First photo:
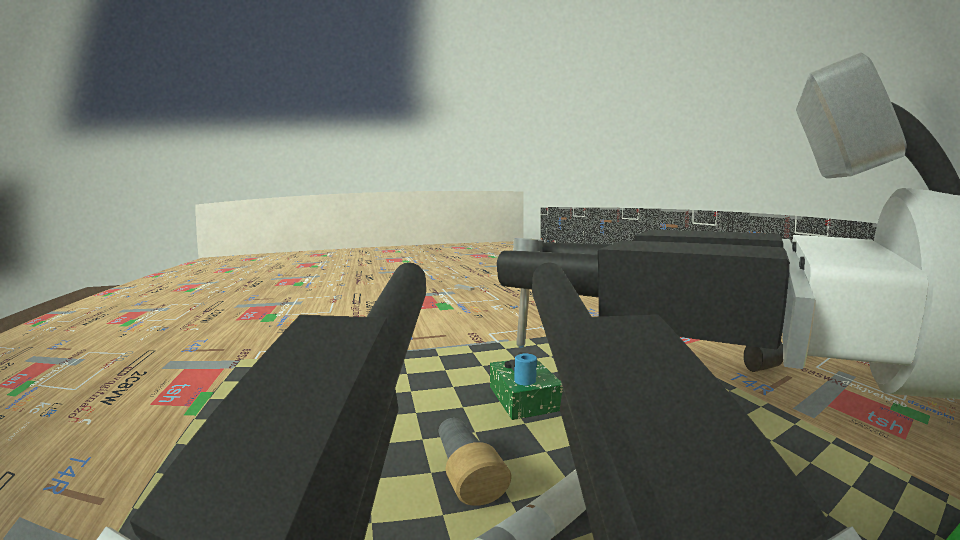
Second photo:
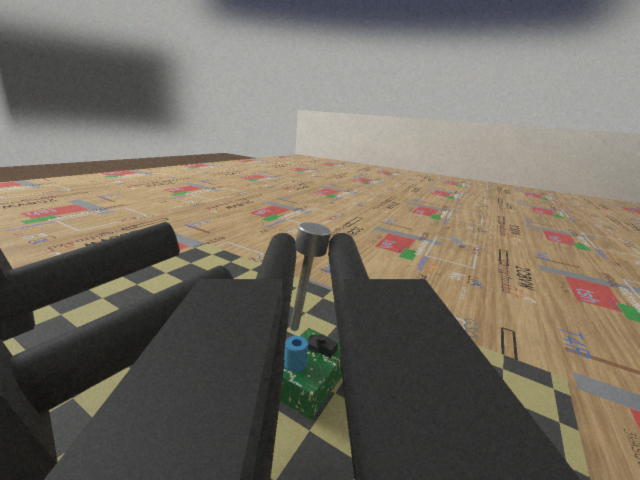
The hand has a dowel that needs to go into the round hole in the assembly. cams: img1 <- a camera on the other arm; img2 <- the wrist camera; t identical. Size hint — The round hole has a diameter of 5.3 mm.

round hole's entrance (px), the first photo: (526, 357)
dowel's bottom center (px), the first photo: (520, 347)
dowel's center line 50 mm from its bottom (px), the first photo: (528, 247)
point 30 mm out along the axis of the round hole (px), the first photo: (527, 300)
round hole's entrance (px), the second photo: (297, 342)
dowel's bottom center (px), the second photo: (293, 330)
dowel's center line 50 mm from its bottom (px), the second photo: (313, 237)
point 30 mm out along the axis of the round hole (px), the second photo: (300, 289)
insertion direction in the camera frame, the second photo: [-0.08, 0.93, 0.36]
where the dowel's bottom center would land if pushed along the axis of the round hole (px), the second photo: (293, 339)
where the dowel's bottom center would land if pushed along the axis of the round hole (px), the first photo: (520, 357)
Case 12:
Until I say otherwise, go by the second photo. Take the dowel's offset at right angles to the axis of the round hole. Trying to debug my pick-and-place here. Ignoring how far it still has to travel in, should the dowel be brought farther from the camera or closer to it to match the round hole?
Closer
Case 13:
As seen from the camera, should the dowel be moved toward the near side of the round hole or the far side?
near
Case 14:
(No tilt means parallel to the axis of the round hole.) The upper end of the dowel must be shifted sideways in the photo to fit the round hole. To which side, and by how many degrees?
Left, 7°
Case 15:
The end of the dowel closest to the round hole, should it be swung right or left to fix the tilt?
It should be swung right.
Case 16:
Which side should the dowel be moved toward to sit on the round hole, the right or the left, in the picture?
right
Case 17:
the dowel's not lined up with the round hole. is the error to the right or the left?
to the left
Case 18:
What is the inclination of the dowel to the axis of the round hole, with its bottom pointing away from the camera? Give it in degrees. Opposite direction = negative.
0
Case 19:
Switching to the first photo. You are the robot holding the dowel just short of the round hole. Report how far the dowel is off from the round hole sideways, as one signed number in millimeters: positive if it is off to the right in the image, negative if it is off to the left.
-3 mm
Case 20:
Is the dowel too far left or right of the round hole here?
left
